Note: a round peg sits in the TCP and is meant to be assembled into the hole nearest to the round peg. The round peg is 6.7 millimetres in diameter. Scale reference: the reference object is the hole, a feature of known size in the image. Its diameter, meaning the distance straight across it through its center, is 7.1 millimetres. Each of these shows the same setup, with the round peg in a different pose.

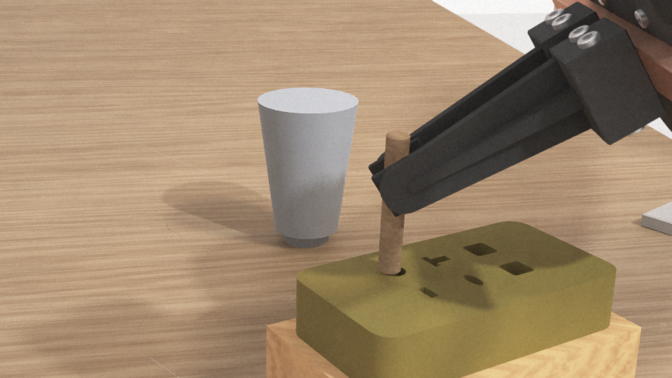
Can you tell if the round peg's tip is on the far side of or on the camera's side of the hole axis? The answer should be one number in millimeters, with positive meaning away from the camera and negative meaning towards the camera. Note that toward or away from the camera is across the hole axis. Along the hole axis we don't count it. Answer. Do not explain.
-0.4
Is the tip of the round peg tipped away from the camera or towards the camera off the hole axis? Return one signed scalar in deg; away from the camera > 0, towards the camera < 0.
+4
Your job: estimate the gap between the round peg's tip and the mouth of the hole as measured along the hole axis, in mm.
0.3 mm

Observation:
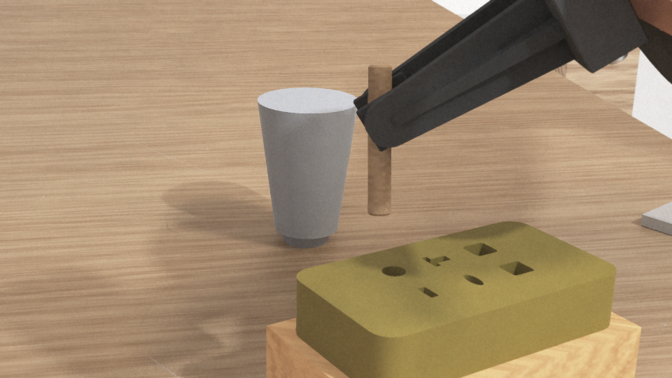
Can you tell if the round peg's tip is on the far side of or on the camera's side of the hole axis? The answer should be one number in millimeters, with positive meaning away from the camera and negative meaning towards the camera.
-0.4
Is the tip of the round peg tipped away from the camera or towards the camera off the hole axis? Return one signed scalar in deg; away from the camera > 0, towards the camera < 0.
-12
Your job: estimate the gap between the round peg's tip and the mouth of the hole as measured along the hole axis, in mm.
17.6 mm
